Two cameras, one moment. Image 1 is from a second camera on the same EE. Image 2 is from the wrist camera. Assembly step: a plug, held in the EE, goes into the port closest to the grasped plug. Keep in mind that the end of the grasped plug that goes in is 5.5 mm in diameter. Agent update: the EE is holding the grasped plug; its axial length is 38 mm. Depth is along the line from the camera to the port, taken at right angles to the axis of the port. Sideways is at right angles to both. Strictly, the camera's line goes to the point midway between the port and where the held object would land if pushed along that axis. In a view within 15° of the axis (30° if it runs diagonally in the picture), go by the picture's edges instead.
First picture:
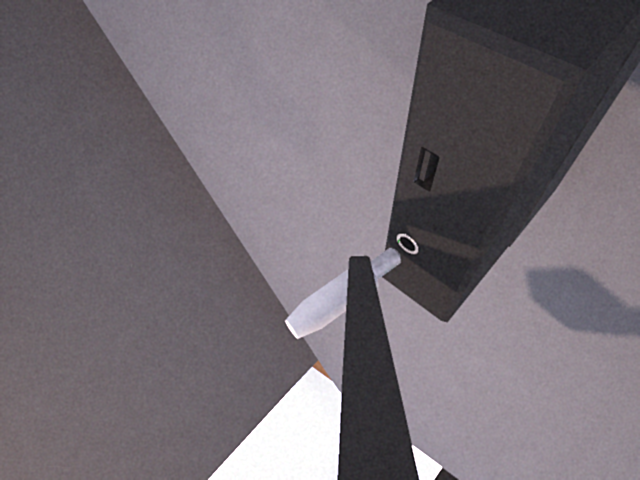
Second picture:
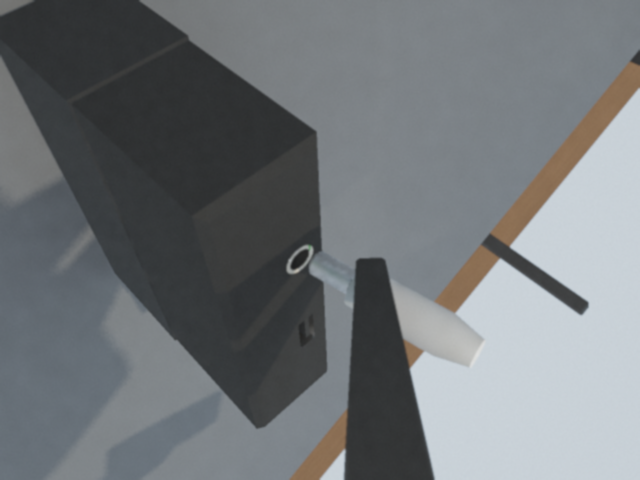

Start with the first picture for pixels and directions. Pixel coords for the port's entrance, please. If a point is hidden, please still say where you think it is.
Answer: (407, 243)
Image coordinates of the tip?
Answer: (396, 254)
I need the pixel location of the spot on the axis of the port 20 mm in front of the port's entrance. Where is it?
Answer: (364, 289)
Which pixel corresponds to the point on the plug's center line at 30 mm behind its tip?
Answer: (315, 312)
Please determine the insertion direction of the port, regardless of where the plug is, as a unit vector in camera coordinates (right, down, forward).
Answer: [0.68, -0.63, 0.38]
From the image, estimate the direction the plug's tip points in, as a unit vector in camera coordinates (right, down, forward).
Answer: [0.80, -0.53, 0.28]
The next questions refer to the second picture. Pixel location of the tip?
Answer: (314, 261)
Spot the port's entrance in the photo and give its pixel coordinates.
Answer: (299, 259)
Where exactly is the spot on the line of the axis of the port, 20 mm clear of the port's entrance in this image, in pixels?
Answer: (365, 316)
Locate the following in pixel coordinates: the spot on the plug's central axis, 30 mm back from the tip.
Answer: (438, 331)
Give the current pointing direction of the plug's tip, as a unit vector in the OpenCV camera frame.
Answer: [-0.81, -0.44, 0.40]
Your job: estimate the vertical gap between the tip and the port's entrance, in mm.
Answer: 4 mm
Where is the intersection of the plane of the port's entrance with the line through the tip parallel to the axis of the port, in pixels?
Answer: (302, 250)
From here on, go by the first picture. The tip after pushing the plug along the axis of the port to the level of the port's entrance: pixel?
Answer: (404, 246)
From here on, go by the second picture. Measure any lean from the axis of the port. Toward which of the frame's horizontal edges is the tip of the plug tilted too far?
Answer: Toward the bottom edge
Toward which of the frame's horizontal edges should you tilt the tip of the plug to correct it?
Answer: Toward the top edge
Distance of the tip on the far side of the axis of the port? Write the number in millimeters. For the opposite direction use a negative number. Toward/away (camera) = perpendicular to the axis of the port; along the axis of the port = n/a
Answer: -2
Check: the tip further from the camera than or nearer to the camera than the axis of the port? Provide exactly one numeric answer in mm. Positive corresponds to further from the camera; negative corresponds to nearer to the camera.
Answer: -2
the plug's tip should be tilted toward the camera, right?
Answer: no
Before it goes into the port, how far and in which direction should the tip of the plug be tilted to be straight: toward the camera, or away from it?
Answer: 3° away from the camera
